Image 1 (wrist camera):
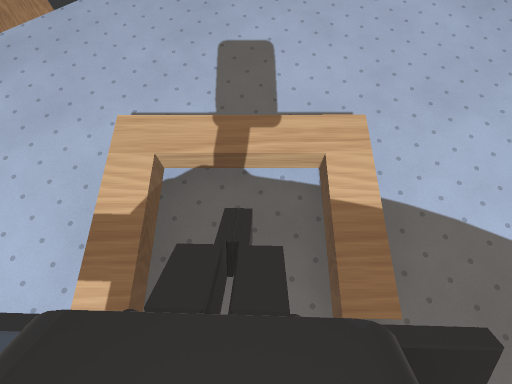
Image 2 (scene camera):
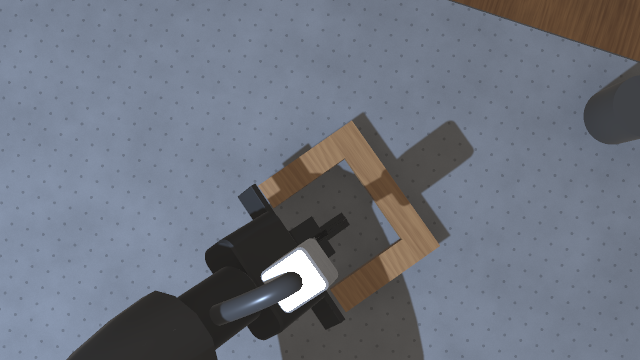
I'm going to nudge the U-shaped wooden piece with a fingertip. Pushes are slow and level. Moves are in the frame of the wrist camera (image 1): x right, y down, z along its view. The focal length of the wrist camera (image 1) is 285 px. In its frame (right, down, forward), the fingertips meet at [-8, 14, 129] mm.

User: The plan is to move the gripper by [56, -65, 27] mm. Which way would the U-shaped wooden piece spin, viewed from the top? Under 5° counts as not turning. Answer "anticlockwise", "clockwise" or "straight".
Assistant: anticlockwise

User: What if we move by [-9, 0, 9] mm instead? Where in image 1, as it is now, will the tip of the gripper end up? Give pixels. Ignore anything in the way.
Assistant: [220, 221]
